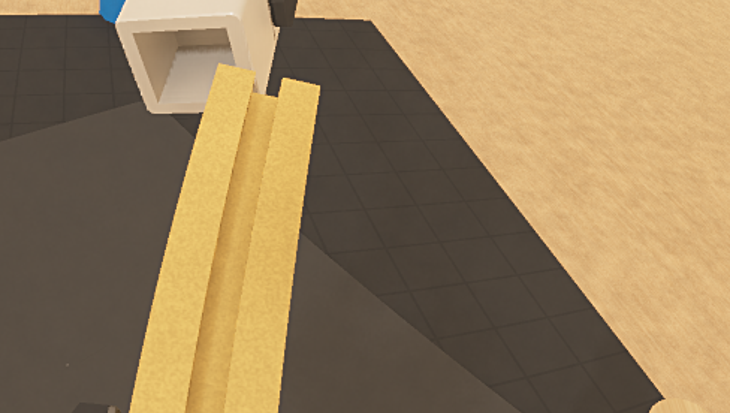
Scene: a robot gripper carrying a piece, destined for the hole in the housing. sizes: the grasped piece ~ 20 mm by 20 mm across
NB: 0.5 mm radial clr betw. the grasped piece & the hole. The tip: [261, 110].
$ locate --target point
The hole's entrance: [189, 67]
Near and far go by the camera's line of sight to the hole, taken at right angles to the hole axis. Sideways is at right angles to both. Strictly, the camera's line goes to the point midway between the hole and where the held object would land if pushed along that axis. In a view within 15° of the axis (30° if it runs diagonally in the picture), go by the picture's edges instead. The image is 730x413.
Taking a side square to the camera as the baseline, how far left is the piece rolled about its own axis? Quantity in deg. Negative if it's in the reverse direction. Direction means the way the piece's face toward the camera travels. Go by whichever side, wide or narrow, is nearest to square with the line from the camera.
+1
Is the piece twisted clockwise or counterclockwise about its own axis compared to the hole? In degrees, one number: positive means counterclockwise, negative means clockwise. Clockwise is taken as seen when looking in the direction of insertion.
-19
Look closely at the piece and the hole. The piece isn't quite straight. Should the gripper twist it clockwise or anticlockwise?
anticlockwise
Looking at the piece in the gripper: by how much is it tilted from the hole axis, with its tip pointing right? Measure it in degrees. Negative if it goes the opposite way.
+1
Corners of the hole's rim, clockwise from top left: [132, 33], [226, 27], [245, 101], [158, 103]
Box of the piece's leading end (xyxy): [209, 63, 320, 152]
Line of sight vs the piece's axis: 46°
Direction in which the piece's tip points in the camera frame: [-0.02, -0.74, 0.67]
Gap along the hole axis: 12.2 mm
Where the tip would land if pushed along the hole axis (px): [270, 68]
